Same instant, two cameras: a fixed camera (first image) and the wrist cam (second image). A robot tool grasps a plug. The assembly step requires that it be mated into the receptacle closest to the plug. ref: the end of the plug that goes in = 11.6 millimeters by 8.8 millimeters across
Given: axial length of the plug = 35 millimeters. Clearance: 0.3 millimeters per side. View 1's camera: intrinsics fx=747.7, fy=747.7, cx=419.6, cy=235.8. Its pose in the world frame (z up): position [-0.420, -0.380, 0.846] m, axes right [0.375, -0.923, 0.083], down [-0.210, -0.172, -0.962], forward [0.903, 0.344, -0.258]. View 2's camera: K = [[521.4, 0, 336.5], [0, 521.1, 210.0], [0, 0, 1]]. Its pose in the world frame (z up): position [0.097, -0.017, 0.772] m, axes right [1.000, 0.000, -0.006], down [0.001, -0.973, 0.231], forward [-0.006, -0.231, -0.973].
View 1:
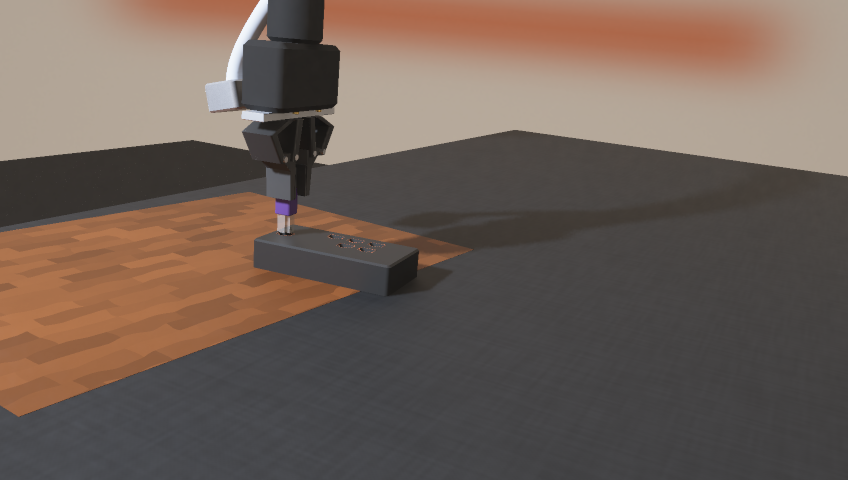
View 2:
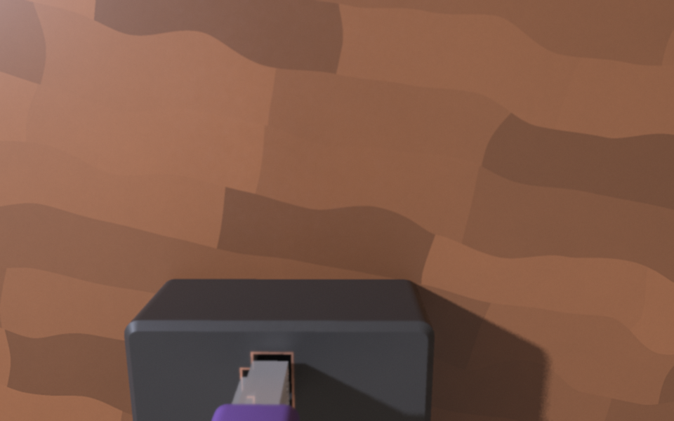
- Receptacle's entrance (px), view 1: [285, 233]
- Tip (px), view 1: [285, 231]
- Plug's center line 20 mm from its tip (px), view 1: [286, 207]
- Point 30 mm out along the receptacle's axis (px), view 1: [286, 197]
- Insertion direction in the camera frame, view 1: [-0.08, 0.96, 0.26]
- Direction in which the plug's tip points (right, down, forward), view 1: [-0.08, 0.96, 0.27]
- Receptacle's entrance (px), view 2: [273, 383]
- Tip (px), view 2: [271, 388]
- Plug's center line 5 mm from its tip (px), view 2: [267, 404]
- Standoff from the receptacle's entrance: 1.8 mm
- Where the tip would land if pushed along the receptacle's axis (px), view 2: [272, 383]
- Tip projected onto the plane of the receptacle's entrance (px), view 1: [285, 233]
